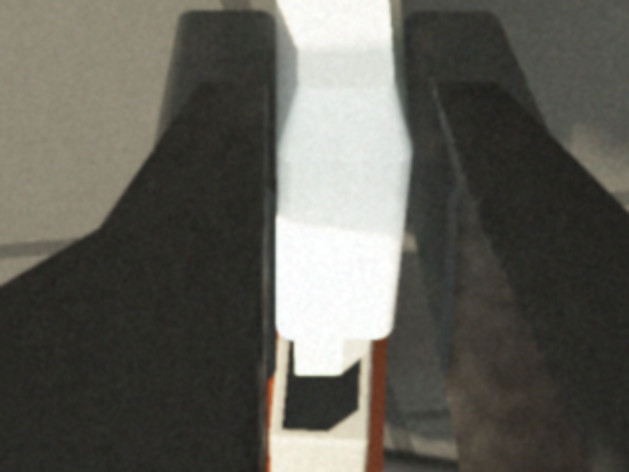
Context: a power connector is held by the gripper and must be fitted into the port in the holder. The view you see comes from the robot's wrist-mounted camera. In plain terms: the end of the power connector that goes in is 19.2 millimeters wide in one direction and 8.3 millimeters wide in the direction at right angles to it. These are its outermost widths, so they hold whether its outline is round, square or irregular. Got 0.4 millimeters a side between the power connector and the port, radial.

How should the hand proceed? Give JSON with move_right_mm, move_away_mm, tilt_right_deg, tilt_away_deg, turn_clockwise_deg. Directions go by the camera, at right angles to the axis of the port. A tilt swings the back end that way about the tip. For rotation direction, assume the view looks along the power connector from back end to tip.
{"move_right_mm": -0.4, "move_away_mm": -2.3, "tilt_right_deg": 0, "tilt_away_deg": -1, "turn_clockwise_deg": 5}
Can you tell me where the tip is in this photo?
[330, 302]
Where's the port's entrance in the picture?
[324, 357]
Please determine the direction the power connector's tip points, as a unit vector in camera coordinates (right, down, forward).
[-0.06, 0.64, 0.76]
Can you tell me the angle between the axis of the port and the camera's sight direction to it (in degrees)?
30
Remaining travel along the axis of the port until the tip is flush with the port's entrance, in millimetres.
9 mm
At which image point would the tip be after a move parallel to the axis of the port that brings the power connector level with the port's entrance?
[328, 340]
